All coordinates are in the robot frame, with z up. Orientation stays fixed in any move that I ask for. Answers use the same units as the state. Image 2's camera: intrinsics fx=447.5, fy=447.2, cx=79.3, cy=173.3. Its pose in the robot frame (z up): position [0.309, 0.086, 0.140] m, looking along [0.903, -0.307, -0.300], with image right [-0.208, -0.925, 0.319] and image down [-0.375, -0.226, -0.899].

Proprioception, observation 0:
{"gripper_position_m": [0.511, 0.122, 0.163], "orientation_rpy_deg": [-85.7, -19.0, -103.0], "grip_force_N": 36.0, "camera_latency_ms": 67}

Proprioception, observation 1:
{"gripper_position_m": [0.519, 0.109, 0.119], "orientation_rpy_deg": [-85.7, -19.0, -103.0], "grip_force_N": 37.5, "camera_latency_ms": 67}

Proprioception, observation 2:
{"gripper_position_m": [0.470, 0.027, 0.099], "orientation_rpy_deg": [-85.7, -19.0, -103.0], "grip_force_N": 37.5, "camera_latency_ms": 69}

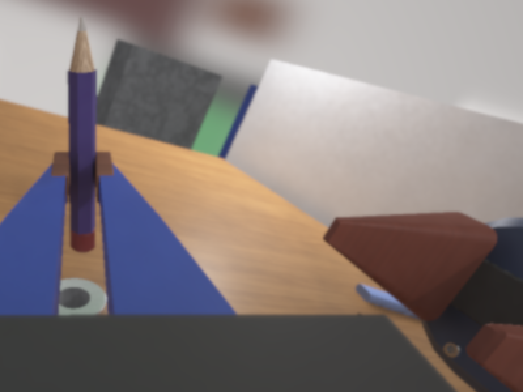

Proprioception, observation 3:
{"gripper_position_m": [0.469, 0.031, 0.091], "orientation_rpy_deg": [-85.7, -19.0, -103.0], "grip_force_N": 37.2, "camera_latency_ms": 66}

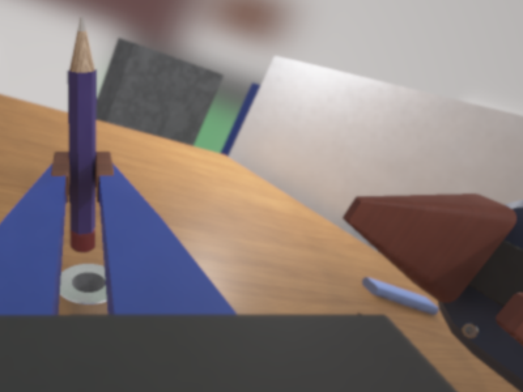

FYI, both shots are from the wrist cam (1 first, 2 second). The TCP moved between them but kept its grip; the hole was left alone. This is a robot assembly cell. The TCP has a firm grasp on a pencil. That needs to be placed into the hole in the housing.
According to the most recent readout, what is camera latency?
66 ms

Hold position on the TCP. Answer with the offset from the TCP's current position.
[0.000, 0.000, 0.000]
